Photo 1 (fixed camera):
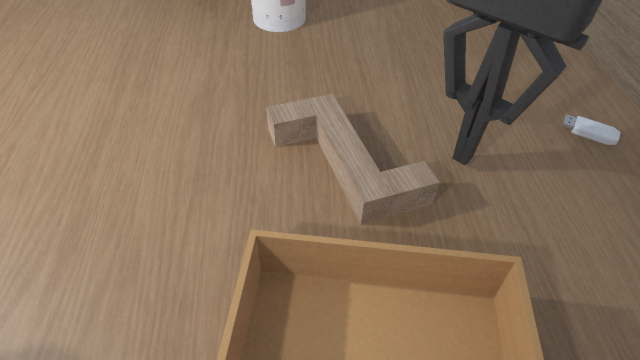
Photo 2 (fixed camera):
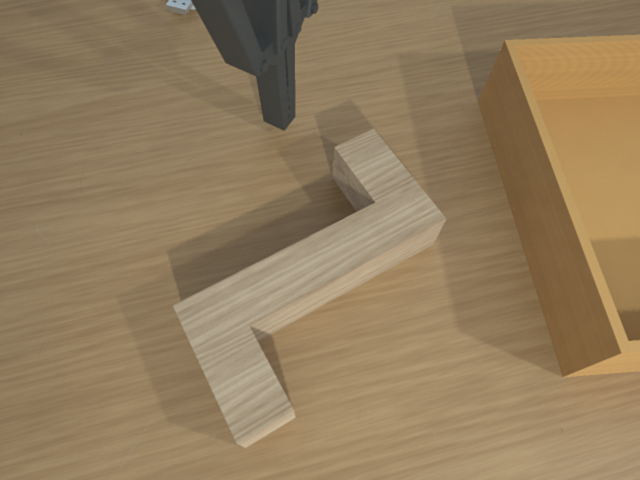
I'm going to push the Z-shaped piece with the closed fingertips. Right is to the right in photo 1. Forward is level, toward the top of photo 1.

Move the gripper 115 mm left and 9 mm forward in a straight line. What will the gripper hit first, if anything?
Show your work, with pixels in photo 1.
Path of the gripper's tip: [462, 157] to [317, 147]
Height above the table: 7 mm to 7 mm
After 76 mm, a finger hits the Z-shaped piece at [357, 134].
Answer: The Z-shaped piece
